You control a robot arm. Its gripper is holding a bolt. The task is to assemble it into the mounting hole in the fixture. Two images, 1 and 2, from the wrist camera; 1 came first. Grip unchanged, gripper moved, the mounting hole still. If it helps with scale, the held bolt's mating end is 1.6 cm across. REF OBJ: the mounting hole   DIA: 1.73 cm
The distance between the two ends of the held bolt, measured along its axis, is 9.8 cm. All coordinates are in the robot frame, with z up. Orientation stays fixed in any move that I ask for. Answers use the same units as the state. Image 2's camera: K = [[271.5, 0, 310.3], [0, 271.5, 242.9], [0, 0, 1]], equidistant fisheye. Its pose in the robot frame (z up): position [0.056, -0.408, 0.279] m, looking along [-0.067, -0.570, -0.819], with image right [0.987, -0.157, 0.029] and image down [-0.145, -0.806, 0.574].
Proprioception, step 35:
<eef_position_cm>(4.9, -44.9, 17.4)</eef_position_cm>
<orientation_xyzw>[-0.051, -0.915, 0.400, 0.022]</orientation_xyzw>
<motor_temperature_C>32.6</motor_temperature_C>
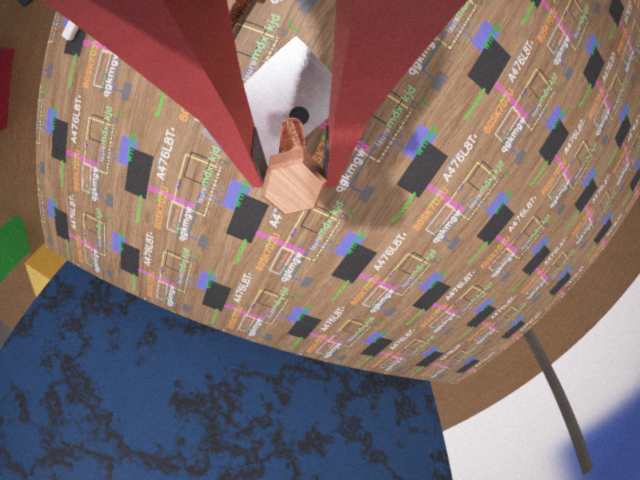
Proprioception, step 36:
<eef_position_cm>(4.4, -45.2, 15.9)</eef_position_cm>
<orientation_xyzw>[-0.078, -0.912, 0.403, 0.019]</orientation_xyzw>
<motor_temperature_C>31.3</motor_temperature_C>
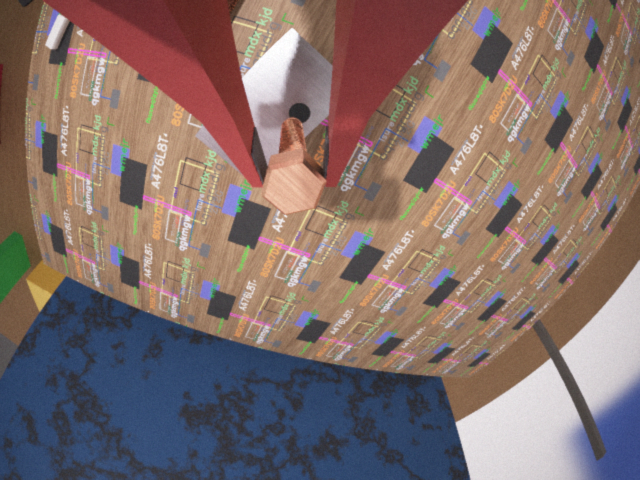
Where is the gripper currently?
(4.4, -45.2, 15.9)
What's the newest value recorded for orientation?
[-0.078, -0.912, 0.403, 0.019]
